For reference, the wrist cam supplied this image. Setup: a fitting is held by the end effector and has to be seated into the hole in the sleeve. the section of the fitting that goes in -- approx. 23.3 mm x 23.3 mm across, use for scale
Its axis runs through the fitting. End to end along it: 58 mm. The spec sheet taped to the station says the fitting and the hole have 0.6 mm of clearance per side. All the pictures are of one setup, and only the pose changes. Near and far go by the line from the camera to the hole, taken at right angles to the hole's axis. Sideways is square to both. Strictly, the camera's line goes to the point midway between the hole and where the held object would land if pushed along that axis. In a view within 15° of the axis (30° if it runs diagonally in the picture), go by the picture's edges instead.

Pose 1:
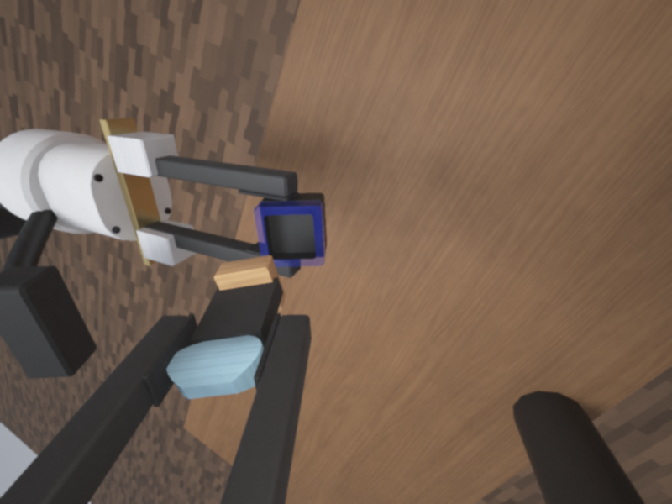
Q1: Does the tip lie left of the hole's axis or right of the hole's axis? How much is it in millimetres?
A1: 7.1 mm left

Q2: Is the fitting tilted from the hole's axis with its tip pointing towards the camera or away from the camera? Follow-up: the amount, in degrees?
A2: 3 degrees towards

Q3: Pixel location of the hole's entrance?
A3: (290, 237)

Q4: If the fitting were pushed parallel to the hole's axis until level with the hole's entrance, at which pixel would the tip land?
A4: (266, 257)

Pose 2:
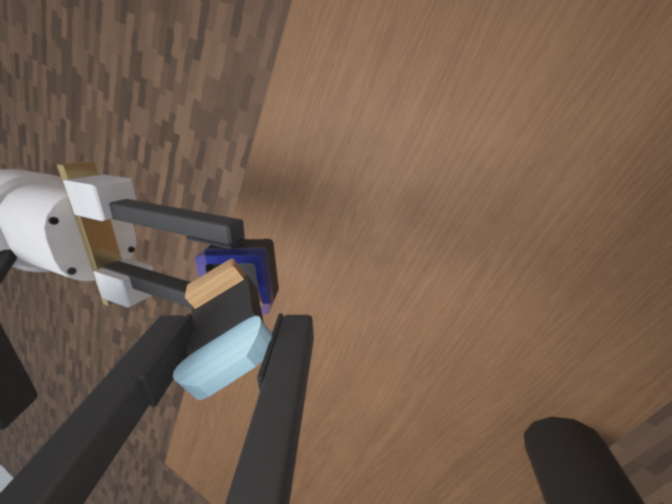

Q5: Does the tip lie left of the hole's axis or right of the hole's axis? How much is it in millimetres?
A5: 2.2 mm left

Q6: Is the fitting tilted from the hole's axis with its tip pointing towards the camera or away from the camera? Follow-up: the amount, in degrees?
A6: 14 degrees away

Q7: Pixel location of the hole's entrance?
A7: (233, 286)

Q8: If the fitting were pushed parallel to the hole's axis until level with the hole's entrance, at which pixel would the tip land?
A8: (232, 279)

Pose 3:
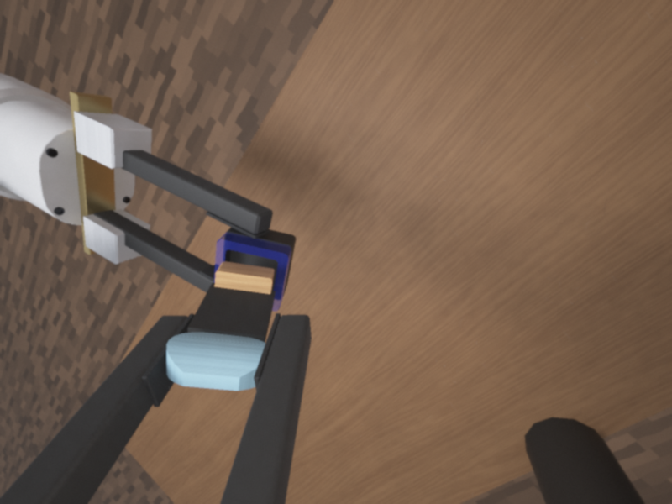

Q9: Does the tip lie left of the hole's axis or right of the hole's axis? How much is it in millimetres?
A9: 0.9 mm right

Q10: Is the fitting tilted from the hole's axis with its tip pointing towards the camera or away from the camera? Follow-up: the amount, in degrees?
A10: 5 degrees away

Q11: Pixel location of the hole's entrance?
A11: (249, 277)

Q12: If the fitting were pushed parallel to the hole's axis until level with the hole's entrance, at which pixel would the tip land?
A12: (249, 281)

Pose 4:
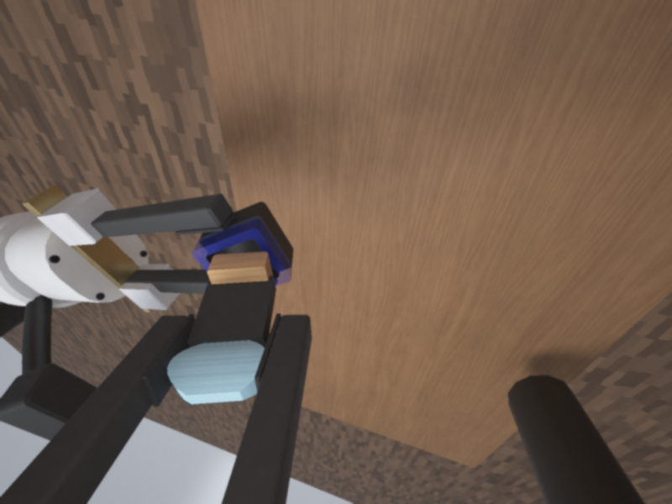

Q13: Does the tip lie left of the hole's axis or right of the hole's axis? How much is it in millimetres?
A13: 1.7 mm right

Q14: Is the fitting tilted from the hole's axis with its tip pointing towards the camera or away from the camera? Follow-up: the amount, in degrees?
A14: 0 degrees

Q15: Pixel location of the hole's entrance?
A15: (243, 267)

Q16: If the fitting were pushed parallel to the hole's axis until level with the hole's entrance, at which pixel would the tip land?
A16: (247, 269)

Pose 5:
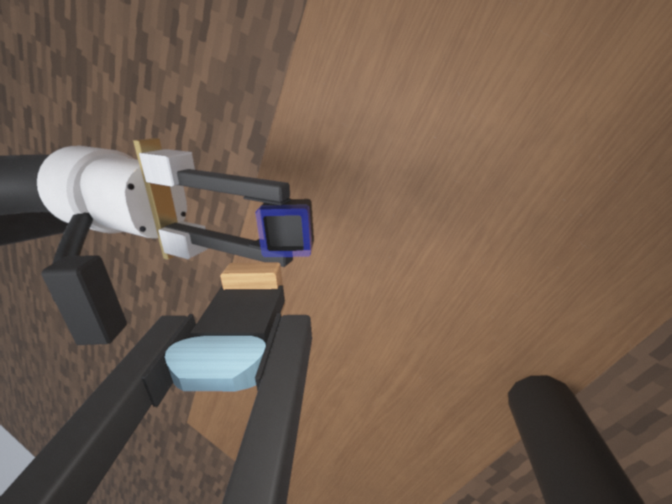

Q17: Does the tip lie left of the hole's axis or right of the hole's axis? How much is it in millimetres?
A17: 0.0 mm

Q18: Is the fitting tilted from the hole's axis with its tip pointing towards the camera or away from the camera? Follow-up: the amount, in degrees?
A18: 0 degrees

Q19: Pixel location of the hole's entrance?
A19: (283, 233)

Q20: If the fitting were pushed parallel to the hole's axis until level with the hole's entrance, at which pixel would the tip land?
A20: (283, 233)

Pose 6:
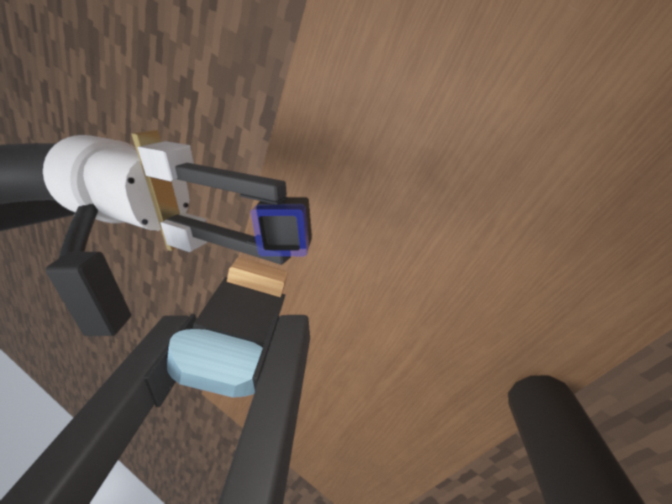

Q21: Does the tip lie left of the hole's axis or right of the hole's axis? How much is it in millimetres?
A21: 2.8 mm right

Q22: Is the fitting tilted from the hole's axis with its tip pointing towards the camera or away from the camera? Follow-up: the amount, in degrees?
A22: 5 degrees away

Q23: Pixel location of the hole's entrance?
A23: (279, 233)

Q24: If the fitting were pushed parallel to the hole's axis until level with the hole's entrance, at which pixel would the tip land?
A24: (287, 228)

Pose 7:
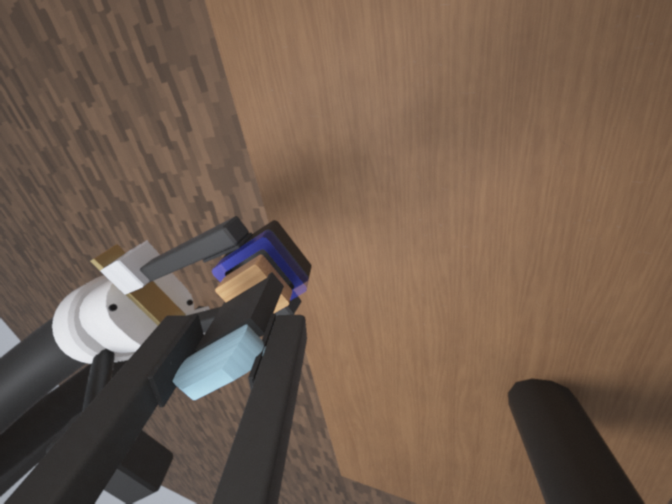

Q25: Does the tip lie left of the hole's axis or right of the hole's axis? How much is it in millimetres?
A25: 0.3 mm right

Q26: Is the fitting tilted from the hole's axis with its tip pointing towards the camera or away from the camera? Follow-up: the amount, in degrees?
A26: 0 degrees

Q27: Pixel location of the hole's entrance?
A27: (259, 280)

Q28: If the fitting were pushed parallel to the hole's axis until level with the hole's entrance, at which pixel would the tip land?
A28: (260, 281)

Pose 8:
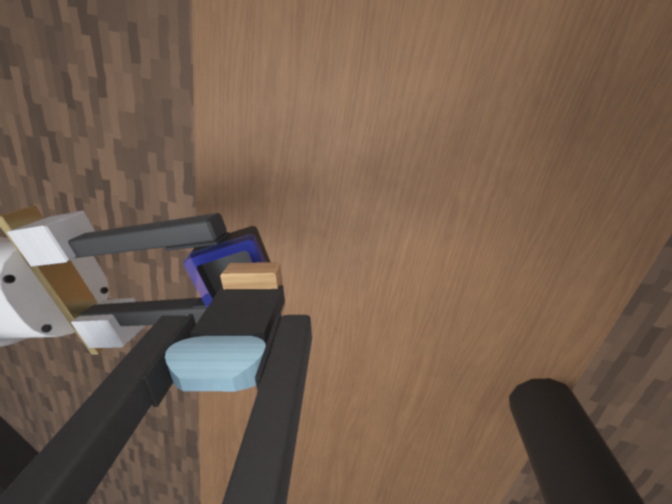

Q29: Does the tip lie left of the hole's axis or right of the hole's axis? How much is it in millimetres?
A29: 12.1 mm right

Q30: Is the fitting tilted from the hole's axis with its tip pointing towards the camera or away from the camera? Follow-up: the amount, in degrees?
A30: 7 degrees towards

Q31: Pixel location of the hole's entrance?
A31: (231, 280)

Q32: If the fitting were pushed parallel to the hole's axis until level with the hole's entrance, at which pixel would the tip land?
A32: (259, 278)
